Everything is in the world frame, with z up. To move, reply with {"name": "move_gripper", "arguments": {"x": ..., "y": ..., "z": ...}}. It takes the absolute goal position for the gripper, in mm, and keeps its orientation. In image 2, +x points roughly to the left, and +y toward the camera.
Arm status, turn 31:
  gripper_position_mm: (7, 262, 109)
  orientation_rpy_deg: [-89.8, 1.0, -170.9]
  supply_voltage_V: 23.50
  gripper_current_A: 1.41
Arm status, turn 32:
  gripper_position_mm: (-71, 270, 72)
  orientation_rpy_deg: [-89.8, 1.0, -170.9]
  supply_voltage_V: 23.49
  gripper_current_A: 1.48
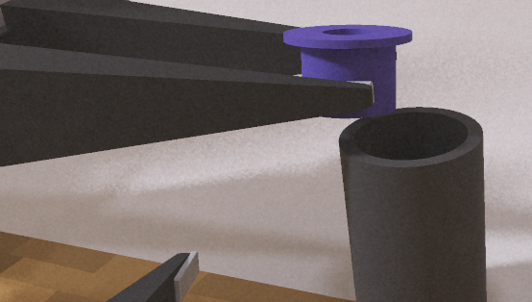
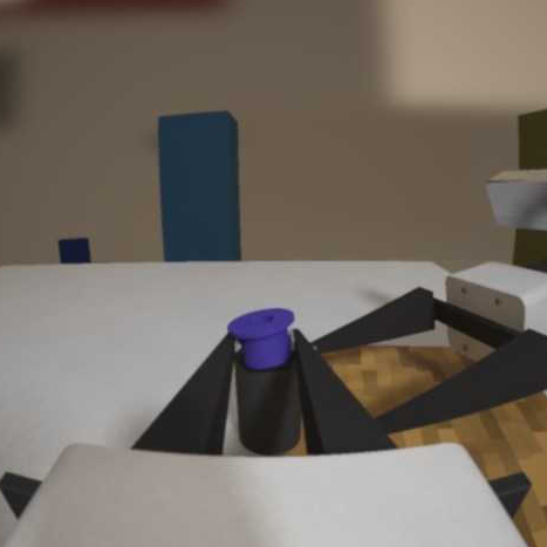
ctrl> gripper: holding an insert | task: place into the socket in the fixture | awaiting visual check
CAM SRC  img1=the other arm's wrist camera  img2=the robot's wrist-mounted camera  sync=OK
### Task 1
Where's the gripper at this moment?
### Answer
(-71, 270, 72)
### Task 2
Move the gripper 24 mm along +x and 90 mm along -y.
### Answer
{"name": "move_gripper", "arguments": {"x": -47, "y": 180, "z": 72}}
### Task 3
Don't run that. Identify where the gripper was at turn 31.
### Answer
(7, 262, 109)
